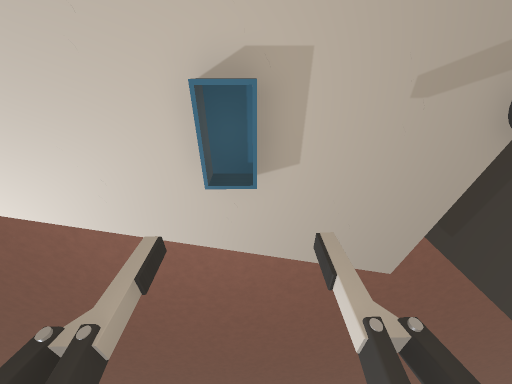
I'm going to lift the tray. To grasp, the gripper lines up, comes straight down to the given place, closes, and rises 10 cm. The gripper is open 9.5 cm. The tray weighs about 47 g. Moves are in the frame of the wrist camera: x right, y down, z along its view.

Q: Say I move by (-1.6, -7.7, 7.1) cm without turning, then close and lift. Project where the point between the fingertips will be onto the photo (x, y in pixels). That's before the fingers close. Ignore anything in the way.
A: (229, 146)

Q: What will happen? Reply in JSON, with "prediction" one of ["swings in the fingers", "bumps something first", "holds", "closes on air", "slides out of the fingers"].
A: {"prediction": "holds"}
